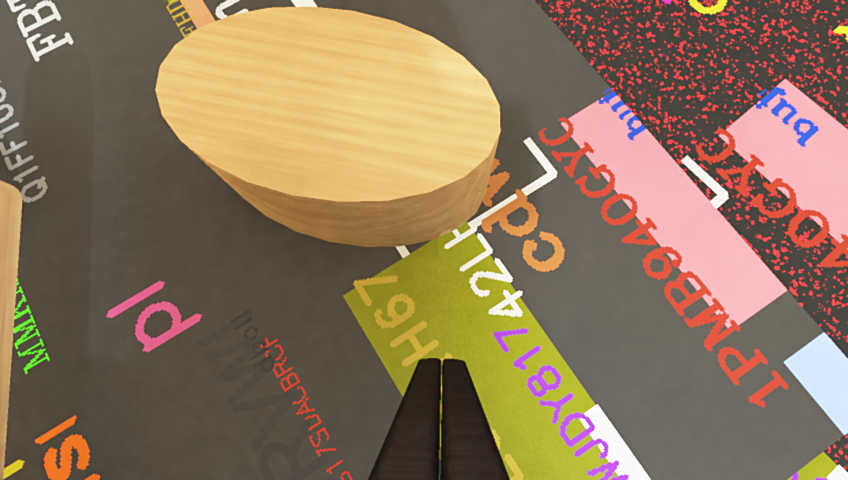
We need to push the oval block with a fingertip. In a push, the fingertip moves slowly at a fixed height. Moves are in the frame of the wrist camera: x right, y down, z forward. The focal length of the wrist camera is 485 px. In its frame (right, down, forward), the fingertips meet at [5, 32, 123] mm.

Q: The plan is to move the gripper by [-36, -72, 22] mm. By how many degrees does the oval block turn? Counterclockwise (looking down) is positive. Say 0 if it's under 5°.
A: 0

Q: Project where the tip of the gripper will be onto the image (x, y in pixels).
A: [320, 105]
